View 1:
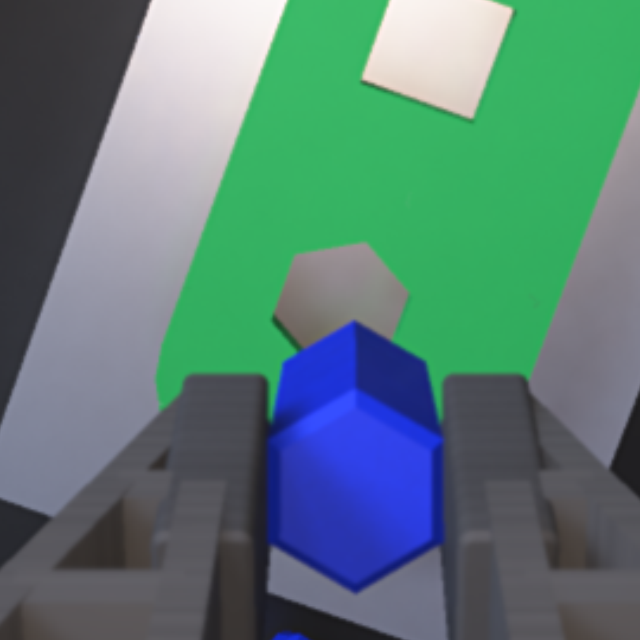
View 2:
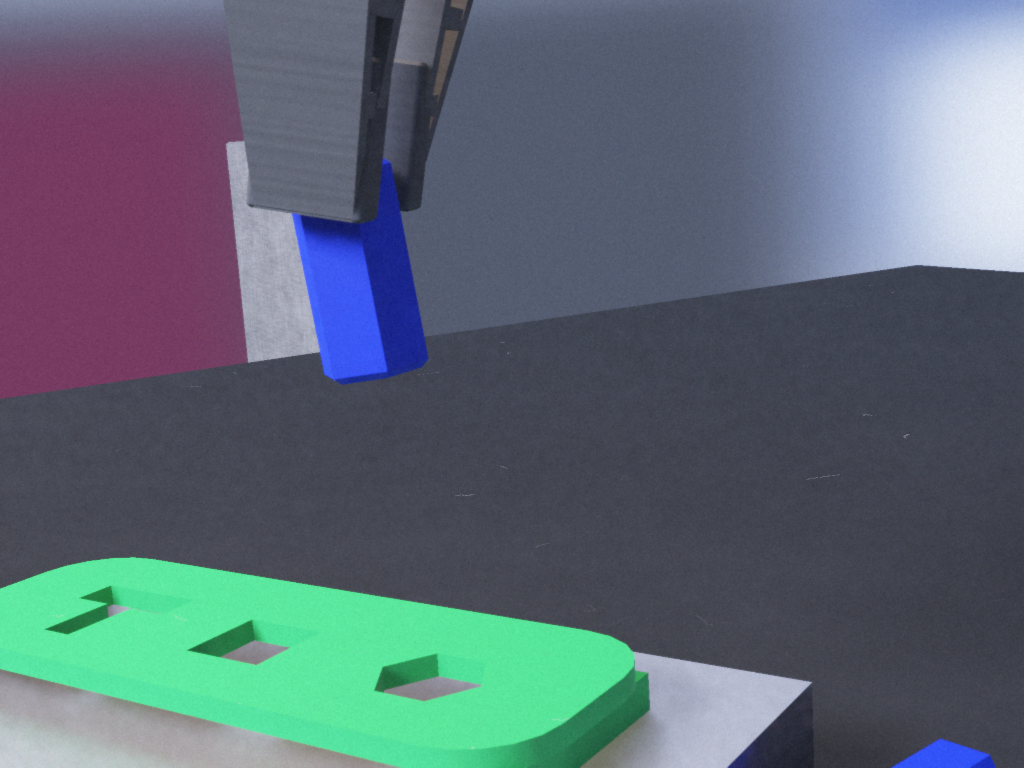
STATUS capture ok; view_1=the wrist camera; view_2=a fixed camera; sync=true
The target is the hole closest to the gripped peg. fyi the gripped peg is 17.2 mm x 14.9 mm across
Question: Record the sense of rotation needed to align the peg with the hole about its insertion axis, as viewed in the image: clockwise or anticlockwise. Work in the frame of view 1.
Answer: clockwise
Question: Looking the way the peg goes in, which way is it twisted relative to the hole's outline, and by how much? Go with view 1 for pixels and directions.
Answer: Counterclockwise, 20°
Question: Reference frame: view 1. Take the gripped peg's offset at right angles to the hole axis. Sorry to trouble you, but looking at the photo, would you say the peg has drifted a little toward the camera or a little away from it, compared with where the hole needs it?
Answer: toward
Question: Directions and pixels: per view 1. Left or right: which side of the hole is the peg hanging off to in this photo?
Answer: right
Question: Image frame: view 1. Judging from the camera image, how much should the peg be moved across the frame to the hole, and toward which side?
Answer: 2 mm toward the left
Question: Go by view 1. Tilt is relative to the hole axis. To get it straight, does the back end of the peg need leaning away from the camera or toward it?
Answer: Away from the camera
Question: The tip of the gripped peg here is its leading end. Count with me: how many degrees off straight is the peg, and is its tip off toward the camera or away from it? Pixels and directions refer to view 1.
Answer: 7 degrees, away from the camera.
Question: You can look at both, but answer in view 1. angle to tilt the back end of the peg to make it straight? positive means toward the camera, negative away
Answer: -7°
